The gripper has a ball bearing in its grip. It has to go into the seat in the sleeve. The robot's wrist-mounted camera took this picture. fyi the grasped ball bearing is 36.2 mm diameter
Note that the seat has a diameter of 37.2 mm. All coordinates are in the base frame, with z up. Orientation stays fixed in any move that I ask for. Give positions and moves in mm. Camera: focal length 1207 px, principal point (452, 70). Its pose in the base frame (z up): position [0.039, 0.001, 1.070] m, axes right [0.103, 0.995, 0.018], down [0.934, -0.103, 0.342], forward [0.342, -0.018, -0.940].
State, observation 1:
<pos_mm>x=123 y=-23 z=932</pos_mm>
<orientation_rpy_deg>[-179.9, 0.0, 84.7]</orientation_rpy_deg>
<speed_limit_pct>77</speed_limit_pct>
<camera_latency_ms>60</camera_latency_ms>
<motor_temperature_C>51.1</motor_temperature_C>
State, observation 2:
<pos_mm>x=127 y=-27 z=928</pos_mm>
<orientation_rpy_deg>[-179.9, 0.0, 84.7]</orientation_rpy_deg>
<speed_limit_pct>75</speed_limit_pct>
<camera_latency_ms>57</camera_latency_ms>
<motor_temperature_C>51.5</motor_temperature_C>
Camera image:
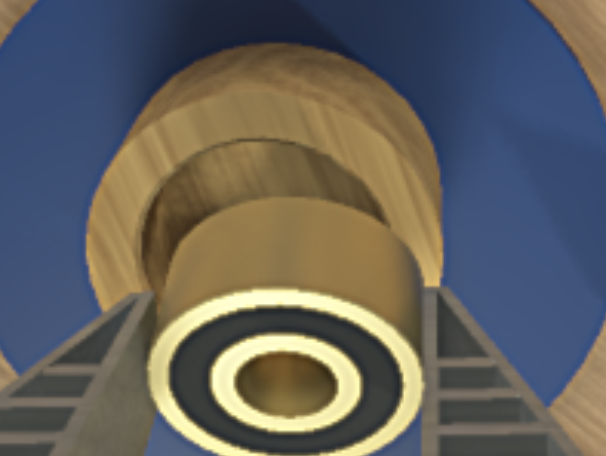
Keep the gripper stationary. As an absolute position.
x=127 y=-27 z=928
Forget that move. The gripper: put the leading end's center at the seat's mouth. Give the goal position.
x=126 y=-33 z=918
